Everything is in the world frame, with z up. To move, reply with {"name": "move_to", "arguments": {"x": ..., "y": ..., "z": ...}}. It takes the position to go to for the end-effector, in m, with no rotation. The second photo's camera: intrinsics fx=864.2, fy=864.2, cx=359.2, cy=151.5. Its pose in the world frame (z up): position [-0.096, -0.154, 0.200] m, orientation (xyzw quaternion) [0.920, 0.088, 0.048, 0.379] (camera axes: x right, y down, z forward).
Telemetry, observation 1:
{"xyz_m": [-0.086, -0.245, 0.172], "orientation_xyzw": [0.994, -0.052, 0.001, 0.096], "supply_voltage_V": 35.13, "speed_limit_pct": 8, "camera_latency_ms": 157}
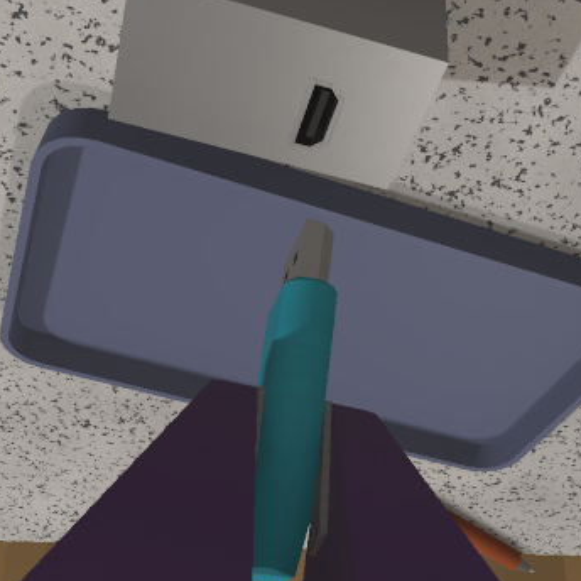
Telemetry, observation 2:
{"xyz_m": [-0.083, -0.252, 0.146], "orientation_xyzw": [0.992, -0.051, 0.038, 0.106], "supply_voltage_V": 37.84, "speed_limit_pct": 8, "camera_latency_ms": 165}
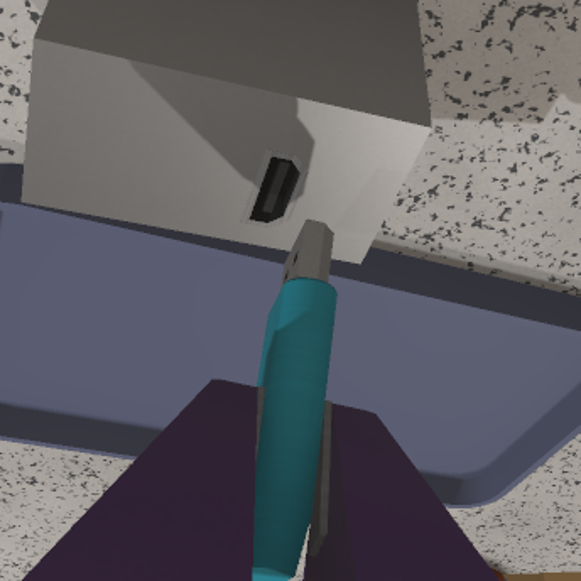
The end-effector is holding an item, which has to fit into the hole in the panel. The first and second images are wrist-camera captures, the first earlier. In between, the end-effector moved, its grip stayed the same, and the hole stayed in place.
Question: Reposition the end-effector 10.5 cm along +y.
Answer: {"name": "move_to", "arguments": {"x": -0.083, "y": -0.147, "z": 0.146}}
